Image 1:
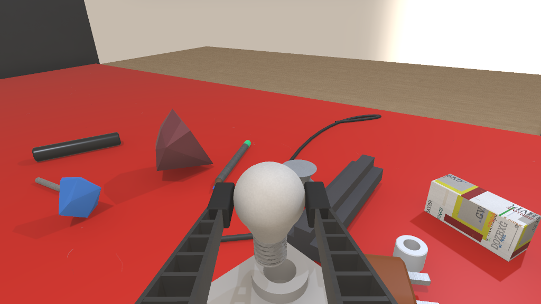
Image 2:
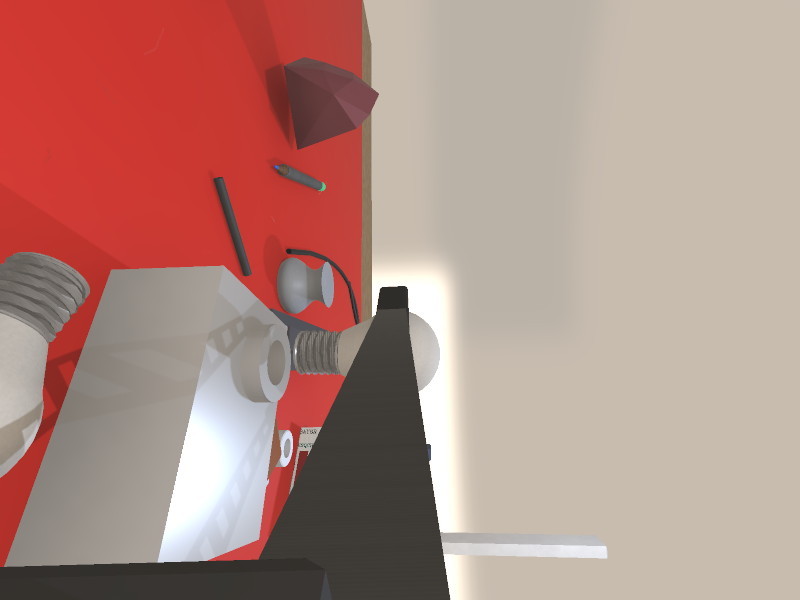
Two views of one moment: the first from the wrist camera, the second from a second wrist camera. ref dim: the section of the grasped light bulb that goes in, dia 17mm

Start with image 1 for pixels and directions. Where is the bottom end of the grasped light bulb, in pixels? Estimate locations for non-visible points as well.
(270, 255)

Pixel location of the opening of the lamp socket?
(279, 269)

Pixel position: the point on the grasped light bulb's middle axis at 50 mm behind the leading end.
(268, 173)

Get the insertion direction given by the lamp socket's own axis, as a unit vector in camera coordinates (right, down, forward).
[0.01, 0.90, 0.44]

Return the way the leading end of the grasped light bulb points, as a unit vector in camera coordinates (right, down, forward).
[0.01, 0.87, 0.49]

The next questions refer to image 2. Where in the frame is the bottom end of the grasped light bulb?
(301, 352)

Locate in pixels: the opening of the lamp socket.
(276, 362)

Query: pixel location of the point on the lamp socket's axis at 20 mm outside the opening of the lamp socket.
(326, 361)

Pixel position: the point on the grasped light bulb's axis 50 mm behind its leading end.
(431, 353)

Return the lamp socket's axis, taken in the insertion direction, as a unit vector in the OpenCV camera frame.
[-1.00, 0.03, 0.08]

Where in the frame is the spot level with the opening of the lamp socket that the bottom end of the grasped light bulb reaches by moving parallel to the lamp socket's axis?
(274, 352)

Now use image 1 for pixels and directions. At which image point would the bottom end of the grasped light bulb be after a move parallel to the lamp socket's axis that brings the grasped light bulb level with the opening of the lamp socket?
(270, 270)

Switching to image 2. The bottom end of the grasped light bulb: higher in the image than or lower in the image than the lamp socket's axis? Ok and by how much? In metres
higher, 0.0038 m

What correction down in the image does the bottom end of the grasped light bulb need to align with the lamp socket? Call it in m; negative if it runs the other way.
0.0038

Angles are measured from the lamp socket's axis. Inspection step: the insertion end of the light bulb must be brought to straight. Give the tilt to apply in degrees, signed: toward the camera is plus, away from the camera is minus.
3°

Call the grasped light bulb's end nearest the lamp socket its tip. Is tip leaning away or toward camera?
away

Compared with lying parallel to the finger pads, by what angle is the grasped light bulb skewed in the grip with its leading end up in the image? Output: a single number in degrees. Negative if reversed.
0

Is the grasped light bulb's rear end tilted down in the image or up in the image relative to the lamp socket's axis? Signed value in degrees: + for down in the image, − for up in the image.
2

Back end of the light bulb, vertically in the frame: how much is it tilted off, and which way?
2°, down

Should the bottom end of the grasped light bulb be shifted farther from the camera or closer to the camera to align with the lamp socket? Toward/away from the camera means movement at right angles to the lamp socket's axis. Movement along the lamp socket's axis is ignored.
farther

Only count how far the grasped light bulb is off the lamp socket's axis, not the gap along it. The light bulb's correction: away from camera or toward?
Away from the camera.
